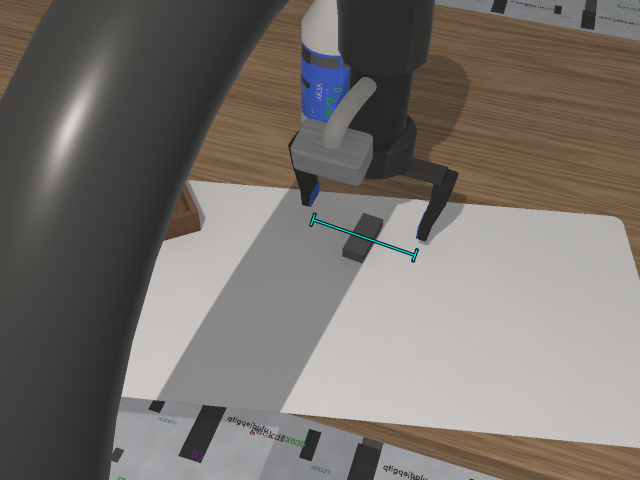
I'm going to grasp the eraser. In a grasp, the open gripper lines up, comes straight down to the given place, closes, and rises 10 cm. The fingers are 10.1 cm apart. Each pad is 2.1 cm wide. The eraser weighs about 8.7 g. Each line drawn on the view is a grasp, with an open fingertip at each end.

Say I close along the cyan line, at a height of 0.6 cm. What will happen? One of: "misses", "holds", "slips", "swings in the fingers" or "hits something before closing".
holds

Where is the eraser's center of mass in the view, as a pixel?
[363, 237]
